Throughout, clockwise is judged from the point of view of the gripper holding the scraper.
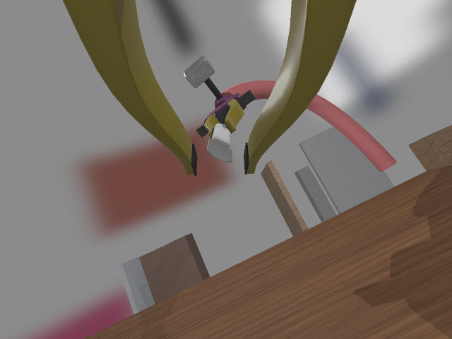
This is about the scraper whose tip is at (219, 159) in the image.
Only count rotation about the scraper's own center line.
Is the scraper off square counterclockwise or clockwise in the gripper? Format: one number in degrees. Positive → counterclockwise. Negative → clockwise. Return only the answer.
-27.4
